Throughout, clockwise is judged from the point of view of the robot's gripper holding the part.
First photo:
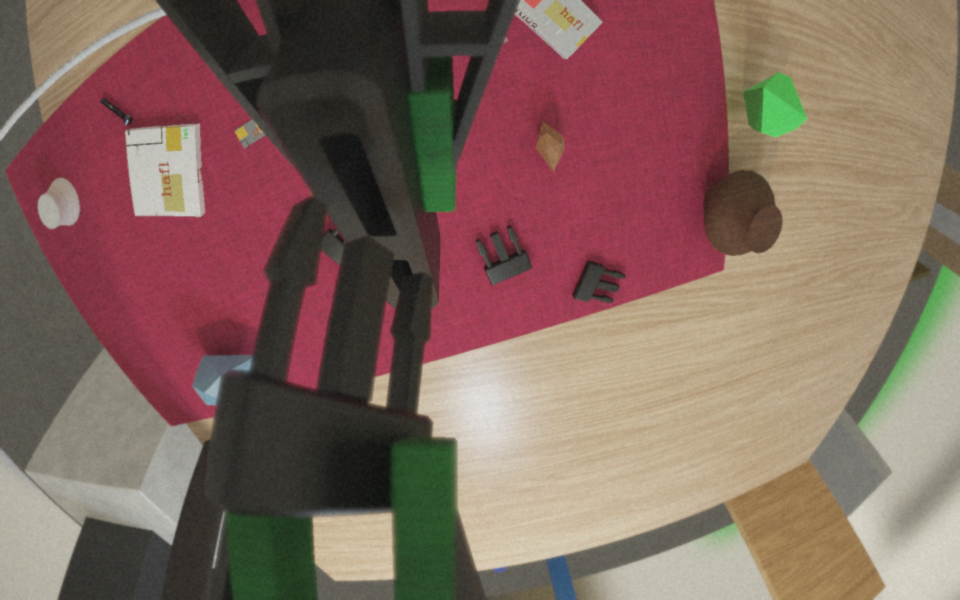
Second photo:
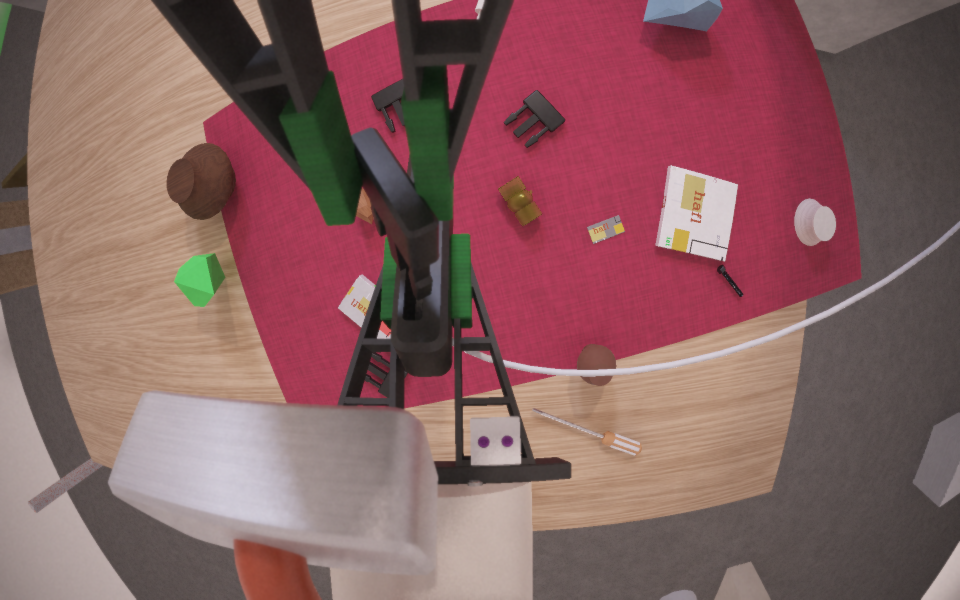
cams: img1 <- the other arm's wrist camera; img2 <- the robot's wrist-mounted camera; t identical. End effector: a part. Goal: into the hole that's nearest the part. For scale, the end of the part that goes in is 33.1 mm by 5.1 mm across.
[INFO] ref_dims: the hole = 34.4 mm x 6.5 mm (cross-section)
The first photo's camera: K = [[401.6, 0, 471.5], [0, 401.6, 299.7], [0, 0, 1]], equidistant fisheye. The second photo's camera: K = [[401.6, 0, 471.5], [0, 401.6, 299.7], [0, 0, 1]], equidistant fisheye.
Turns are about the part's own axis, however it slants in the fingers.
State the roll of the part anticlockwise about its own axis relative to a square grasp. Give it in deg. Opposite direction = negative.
30.5
